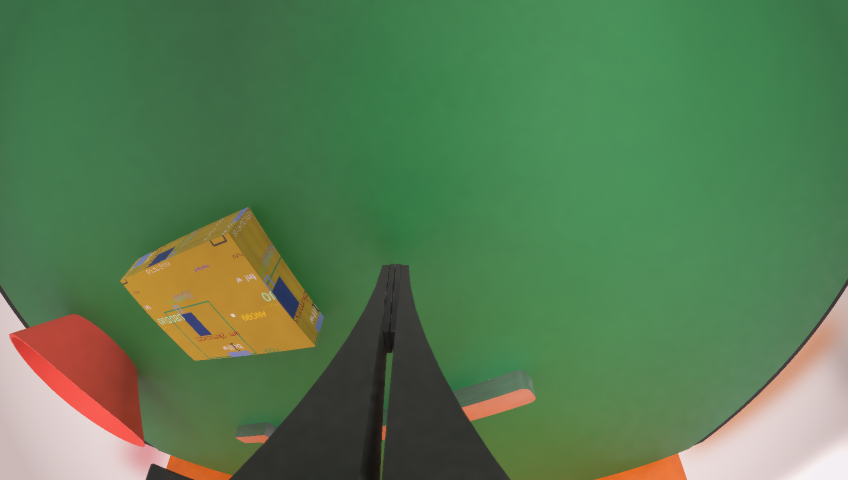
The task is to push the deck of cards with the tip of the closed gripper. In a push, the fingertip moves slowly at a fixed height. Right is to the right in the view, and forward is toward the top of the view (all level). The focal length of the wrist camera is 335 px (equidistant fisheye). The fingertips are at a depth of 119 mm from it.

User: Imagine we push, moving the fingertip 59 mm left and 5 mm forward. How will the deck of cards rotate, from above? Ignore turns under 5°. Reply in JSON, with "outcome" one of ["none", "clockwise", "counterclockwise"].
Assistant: {"outcome": "counterclockwise"}
